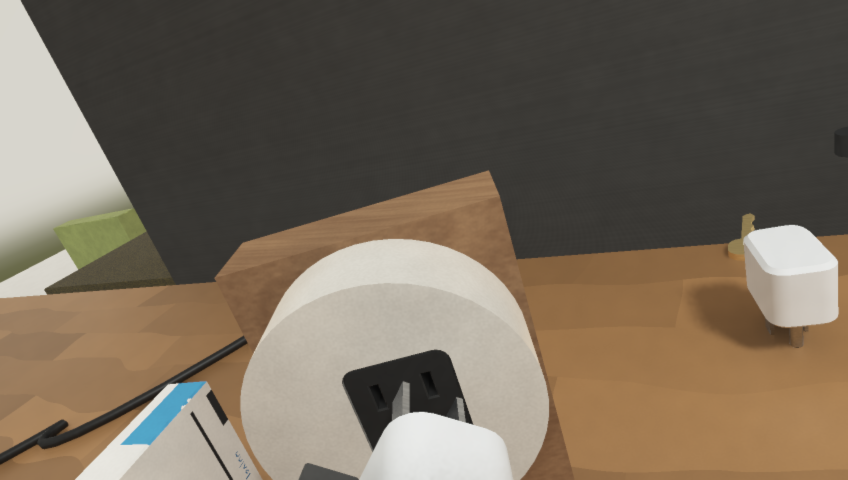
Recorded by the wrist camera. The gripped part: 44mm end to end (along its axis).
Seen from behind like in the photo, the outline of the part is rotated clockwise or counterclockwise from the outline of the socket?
clockwise

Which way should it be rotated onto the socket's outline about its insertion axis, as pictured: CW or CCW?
CCW

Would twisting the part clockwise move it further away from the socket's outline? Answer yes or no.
Yes

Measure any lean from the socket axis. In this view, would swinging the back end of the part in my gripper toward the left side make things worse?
No

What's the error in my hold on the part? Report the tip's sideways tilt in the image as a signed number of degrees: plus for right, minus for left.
-1.7°

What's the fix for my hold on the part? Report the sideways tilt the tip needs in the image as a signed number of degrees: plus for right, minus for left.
1.7°

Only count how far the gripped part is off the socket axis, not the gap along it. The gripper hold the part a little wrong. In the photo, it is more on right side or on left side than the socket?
Right side

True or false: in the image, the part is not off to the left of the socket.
True

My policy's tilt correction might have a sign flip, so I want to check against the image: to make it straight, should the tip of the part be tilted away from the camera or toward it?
The tip should be tilted away from the camera.

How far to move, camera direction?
4 mm away from the camera.

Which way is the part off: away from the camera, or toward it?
toward

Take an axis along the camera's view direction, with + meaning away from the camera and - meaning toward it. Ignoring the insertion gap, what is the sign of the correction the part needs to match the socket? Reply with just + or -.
+
